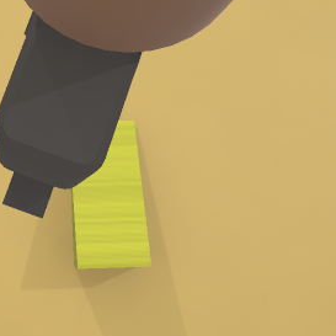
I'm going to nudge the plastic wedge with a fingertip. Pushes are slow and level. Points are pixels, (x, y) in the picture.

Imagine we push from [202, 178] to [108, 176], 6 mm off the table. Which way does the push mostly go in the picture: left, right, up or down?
left

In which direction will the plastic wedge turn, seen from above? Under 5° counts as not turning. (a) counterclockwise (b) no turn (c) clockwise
a
